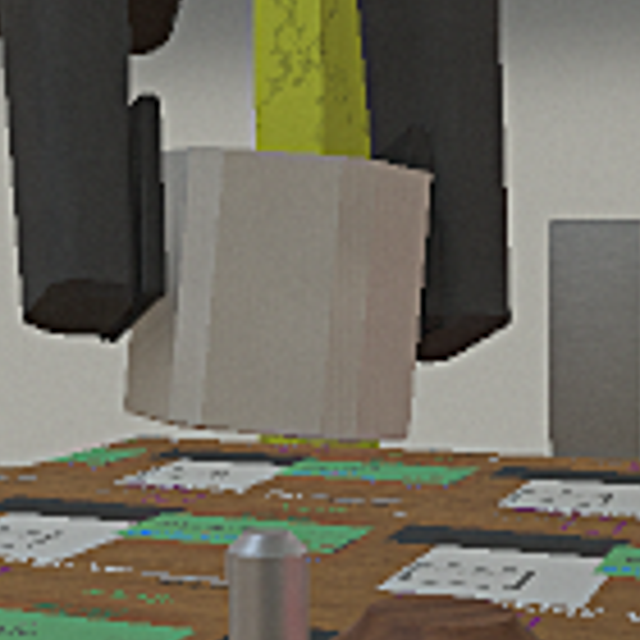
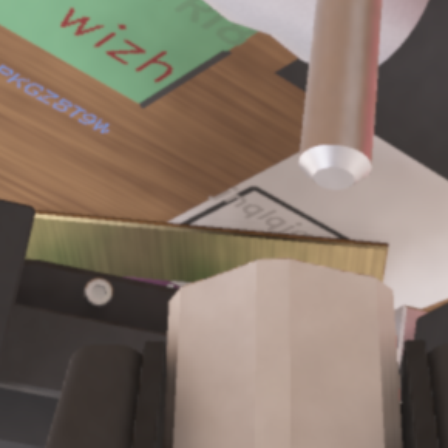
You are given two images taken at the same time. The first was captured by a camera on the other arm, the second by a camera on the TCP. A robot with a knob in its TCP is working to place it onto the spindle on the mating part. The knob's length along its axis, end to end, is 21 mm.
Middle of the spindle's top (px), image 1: x=267, y=531
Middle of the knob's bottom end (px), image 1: x=264, y=424
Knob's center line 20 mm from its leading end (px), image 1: x=286, y=173
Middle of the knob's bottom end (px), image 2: x=285, y=314
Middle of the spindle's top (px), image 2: x=333, y=178
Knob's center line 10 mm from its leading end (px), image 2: x=285, y=414
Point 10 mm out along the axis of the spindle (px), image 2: x=325, y=271
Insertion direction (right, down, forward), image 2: [0.09, -0.79, 0.61]
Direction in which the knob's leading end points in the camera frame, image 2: [0.00, -0.80, 0.60]
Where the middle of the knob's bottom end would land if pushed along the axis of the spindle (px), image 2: x=294, y=222
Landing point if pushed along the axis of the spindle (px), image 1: x=265, y=552
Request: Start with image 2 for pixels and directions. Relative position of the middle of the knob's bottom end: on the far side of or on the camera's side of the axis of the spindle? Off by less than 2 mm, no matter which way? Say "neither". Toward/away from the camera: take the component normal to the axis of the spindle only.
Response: Far side
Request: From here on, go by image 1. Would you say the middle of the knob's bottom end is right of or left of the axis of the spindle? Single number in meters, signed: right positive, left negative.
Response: -0.0002
